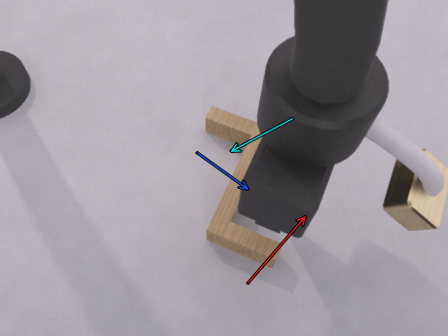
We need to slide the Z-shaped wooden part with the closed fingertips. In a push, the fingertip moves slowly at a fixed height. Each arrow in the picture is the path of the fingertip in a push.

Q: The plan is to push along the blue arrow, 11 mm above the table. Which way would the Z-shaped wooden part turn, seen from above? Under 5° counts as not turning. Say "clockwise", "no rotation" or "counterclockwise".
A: no rotation
